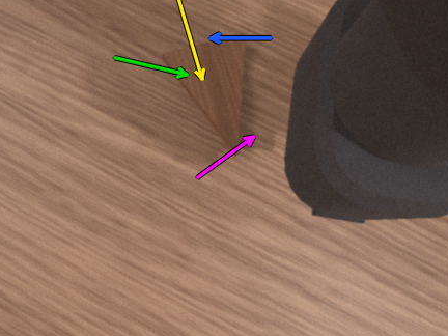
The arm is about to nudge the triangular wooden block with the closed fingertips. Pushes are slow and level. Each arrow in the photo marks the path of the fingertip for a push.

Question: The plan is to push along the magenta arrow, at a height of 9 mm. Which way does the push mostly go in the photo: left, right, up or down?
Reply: right

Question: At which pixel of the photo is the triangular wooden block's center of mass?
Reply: [214, 81]

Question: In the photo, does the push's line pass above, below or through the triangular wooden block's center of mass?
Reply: Below it

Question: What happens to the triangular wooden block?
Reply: It slides, and turns counterclockwise by about 25° (seen from above).
